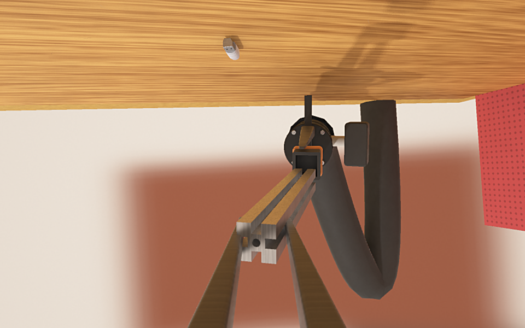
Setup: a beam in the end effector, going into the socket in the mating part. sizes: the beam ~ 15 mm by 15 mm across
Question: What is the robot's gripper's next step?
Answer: Swing the beam's tail end 5° right, pivoting on its tip. Shift the beam 6.0 mm toward the top of the picture. Then slide it straight in.

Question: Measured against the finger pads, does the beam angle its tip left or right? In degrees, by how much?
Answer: 14° right

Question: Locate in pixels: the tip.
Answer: (304, 179)

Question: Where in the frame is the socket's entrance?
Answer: (306, 166)

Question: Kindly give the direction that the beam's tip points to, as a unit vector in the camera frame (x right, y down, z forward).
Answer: [0.25, -0.14, 0.96]

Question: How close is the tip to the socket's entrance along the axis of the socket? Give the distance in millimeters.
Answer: Hard to tell from nearly end-on: about 13 to 43 mm. A side view would help.

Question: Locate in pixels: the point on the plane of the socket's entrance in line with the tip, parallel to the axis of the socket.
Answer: (306, 173)
